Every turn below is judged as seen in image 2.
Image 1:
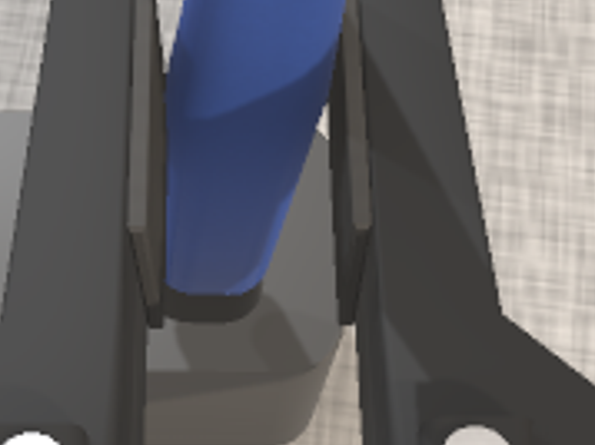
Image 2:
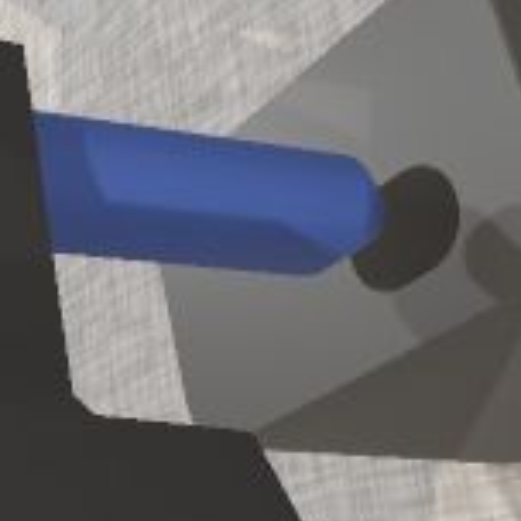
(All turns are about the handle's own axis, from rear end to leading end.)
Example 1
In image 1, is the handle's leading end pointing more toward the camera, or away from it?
Away
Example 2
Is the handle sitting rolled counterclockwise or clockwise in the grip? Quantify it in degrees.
Clockwise, 0.3°
